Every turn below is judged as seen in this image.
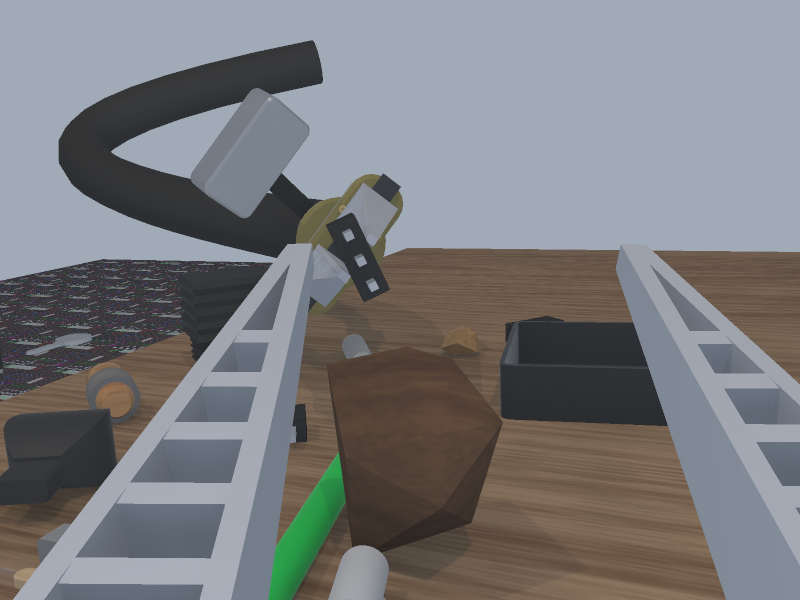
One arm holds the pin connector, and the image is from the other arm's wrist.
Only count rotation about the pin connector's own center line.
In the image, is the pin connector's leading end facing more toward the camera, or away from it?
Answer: Toward
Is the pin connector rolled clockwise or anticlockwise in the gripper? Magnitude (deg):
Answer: 28 deg clockwise
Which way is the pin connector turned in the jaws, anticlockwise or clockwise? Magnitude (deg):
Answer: 28 deg clockwise
